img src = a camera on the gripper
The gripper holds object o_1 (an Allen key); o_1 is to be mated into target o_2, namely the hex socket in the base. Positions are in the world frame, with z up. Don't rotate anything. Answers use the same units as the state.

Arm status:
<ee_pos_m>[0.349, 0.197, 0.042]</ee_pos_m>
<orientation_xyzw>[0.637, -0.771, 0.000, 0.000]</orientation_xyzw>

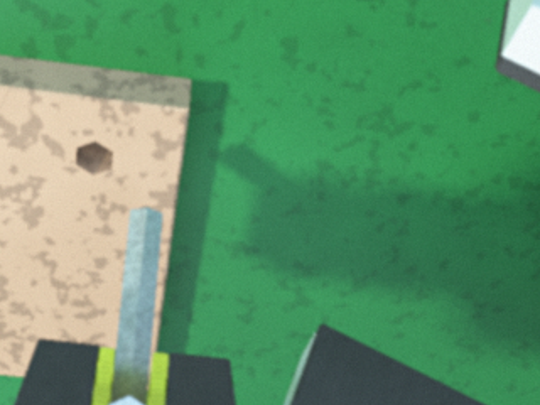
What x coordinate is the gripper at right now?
0.349 m
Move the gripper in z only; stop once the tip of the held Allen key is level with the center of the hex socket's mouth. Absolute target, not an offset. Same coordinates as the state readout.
[0.349, 0.197, 0.033]
